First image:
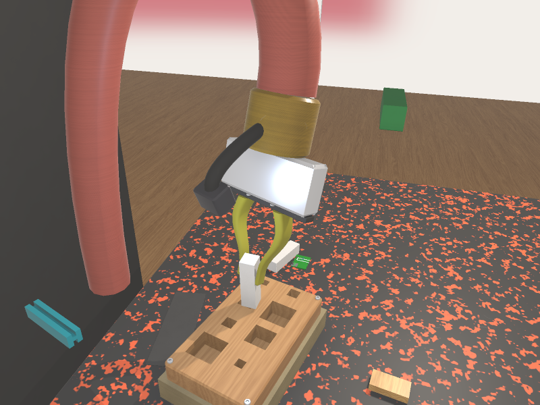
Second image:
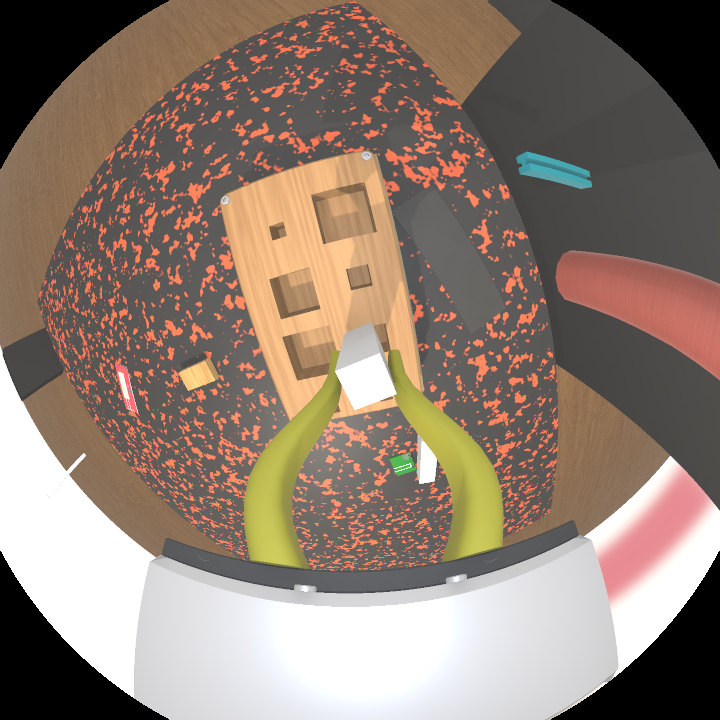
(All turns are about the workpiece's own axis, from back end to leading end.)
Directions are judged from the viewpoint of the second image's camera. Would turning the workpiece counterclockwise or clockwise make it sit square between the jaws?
Clockwise

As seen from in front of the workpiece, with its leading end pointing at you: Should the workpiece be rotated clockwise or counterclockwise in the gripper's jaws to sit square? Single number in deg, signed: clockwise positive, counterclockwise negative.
-23
